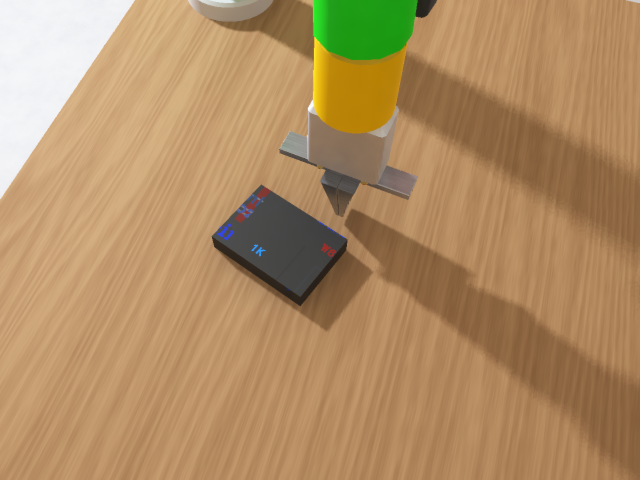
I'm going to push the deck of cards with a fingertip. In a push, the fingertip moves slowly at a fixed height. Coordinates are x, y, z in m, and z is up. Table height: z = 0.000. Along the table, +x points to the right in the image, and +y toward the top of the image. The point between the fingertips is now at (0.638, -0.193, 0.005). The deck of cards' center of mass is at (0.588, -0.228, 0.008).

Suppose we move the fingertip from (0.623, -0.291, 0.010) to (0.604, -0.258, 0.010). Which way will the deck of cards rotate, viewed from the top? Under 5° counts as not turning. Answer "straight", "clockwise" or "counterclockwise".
straight
